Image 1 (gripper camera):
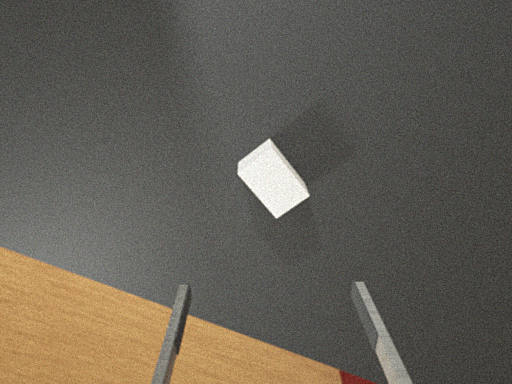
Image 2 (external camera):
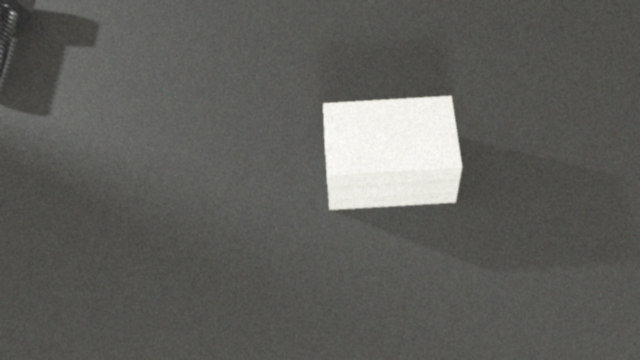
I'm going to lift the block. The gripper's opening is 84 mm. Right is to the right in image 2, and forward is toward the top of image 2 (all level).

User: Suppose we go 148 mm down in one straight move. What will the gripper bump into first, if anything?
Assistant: Nothing
